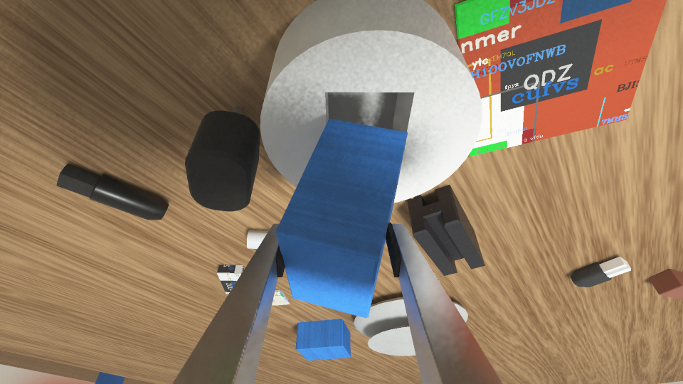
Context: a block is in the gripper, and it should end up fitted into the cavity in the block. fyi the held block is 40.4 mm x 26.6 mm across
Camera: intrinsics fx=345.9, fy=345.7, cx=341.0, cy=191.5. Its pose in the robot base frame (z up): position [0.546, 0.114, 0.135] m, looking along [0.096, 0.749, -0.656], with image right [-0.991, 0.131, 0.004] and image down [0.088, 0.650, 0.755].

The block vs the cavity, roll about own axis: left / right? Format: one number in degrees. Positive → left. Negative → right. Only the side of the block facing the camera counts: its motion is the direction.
0
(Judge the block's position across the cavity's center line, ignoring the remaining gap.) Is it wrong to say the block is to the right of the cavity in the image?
Yes
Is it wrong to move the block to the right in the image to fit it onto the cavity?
No
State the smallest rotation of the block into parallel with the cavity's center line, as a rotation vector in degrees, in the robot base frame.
[-1, -16, 0]
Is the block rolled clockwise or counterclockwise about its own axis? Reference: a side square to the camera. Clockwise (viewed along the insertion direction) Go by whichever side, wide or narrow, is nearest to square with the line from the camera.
Counterclockwise
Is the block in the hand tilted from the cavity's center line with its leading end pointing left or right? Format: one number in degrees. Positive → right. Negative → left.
16
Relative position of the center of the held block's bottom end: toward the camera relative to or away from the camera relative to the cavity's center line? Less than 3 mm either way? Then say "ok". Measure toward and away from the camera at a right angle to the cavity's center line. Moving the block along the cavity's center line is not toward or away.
Away
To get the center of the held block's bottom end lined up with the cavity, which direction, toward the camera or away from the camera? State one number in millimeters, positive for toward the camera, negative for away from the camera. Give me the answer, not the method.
5.8
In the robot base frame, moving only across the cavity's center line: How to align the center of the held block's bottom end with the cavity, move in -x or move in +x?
-x
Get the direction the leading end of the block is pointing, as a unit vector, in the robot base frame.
[-0.27, 0.01, -0.96]
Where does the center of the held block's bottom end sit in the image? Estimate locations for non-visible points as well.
x=364, y=166
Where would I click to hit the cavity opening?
x=365, y=142
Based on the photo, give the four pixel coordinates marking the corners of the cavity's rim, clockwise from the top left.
x=325, y=91, x=414, y=92, x=397, y=181, x=327, y=181
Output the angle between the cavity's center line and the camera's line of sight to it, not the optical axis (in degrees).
41°
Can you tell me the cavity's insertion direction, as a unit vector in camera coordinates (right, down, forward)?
[0.00, -0.75, 0.66]
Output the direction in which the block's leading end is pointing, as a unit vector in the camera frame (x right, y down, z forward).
[0.27, -0.74, 0.62]
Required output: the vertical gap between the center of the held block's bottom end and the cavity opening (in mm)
6.8 mm
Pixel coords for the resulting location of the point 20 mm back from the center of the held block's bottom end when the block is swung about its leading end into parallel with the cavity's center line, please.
x=367, y=208
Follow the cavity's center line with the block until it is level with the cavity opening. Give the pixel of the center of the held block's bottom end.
x=363, y=154
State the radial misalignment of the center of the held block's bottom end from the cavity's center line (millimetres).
5.9 mm
